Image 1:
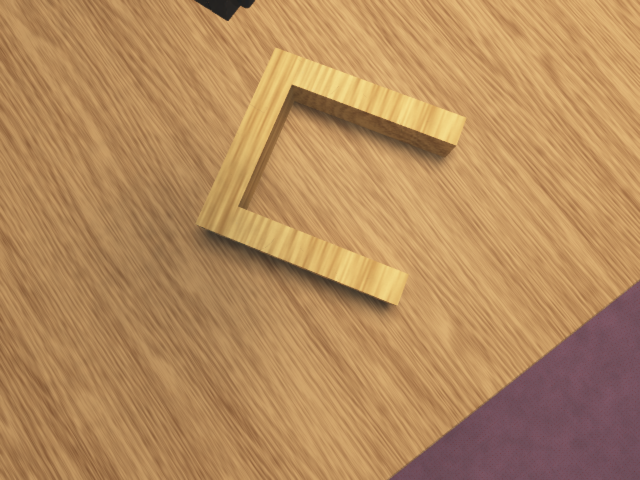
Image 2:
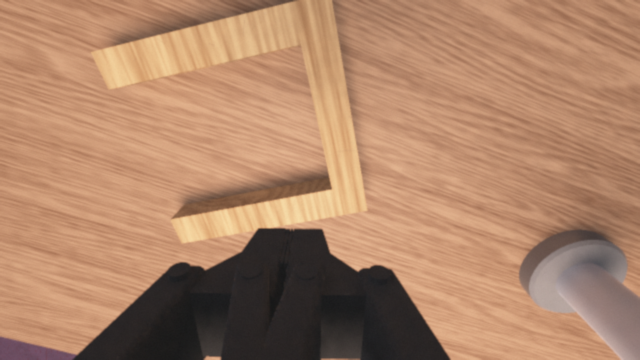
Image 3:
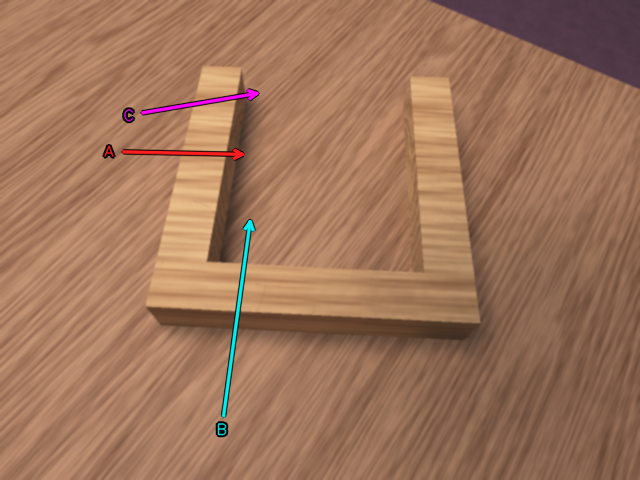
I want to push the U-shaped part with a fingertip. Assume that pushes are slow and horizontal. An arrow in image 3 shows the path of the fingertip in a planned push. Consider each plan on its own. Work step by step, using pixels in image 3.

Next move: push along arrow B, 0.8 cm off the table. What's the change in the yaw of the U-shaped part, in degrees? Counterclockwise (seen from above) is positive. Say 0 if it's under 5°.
Center of mass: (318, 213)
Path: (223, 415) to (250, 221)
Looking along the push, its line passes 3.9 cm left of the center of mass.
Pushing on the left turns it clockwise.
Answer: -26

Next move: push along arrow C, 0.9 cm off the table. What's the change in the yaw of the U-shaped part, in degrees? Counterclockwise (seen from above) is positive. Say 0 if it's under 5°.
Center of mass: (318, 213)
Path: (142, 112) to (256, 93)
Looking along the push, its line passes 10.8 cm left of the center of mass.
Pushing on the left turns it clockwise.
Answer: -17
